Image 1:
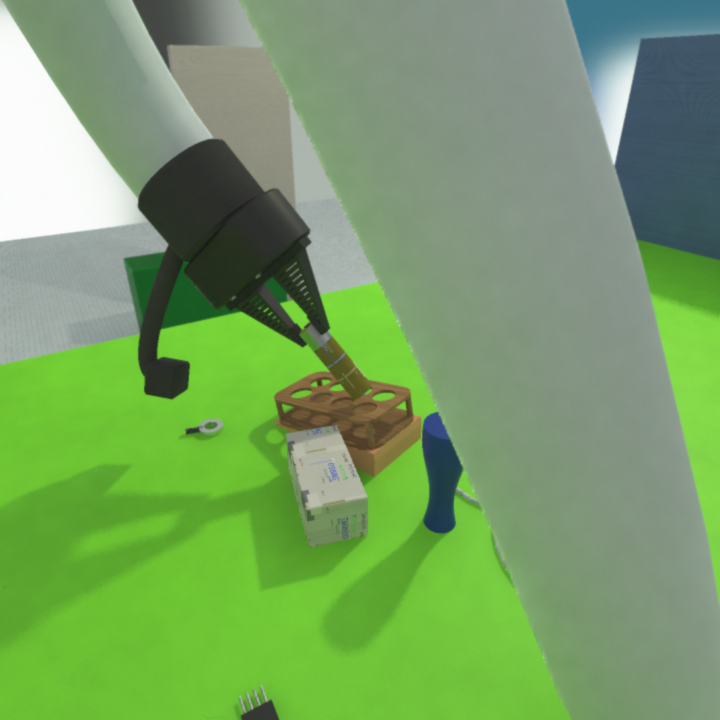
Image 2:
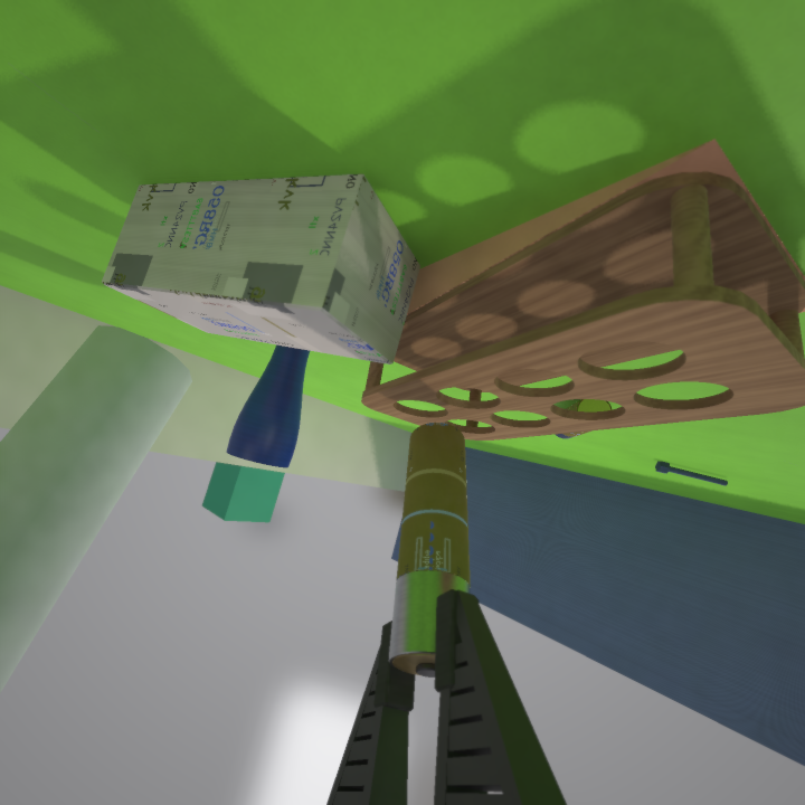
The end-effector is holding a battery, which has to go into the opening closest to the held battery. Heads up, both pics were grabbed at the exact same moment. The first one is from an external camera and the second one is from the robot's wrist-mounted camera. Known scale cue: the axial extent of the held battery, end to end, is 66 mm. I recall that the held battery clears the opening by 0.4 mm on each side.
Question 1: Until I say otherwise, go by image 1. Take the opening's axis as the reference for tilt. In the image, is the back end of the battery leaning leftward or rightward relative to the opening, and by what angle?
Leftward, 29.0°
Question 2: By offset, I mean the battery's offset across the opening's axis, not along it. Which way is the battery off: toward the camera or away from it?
Away from the camera, 7.1 mm.
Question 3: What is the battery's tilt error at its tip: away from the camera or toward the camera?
The tip is off by 8.4° toward the camera.
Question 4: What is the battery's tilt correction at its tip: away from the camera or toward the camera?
The tip needs 8.4° away from the camera.
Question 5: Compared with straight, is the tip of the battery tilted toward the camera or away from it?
The tip is tilted 8.4° toward the camera.
